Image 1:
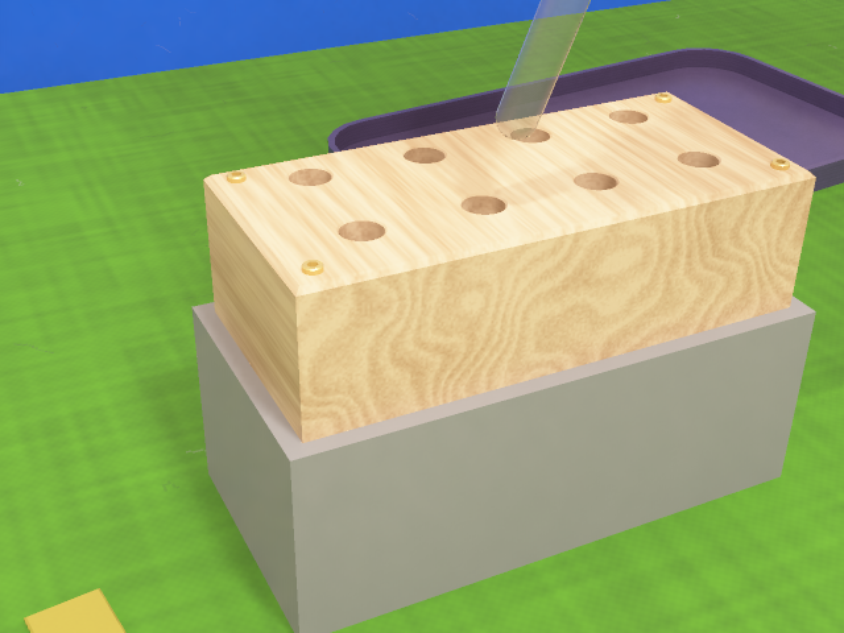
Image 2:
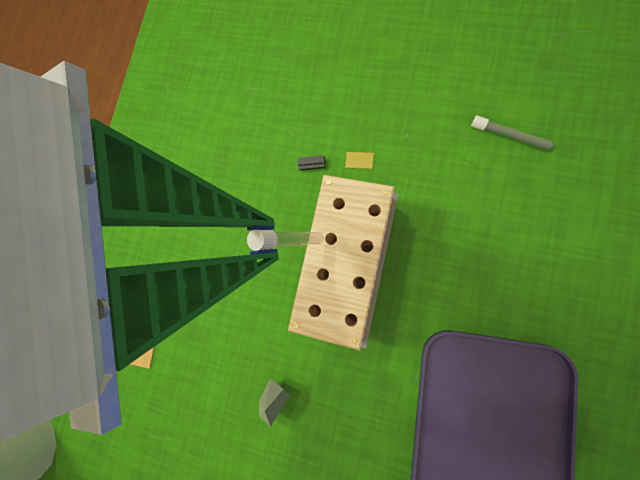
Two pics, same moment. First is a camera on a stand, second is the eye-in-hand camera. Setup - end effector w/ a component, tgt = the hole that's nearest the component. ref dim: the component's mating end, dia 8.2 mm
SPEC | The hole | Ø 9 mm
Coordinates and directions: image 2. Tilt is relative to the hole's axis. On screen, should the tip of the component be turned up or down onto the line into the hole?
down
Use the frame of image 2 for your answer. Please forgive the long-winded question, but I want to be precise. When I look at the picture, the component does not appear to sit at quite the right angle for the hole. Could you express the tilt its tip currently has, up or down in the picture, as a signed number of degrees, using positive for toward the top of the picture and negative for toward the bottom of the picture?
+8°
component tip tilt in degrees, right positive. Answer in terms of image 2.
16
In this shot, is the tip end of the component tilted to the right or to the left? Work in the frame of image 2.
It's tilted to the right.
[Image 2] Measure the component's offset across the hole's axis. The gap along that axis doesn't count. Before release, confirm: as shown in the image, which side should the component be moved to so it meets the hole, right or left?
Right
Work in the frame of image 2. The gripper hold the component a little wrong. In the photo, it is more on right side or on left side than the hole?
Left side
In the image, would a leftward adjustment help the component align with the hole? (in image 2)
No
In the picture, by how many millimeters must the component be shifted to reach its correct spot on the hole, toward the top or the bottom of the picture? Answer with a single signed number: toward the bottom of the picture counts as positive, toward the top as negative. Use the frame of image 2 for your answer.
-1.4 mm
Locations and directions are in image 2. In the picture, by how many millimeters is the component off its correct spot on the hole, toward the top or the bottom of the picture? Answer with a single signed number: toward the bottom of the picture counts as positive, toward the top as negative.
+1.4 mm
